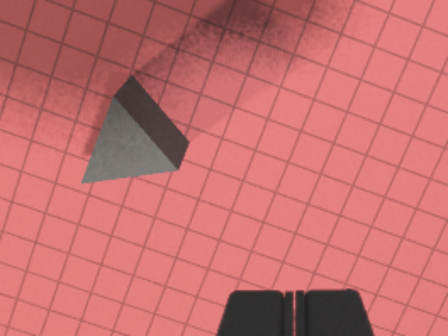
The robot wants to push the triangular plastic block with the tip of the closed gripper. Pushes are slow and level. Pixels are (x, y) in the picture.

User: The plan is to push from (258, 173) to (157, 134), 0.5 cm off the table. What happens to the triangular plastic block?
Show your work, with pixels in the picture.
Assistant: In the picture, it goes mostly left.
The center of mass is at (133, 136). Projected to the push's height, it's at (138, 128).
The push's line passes through the center of mass.
Pushing left, through the center of mass, slides it with almost no turn.
Answer: It slides along with almost no turn.
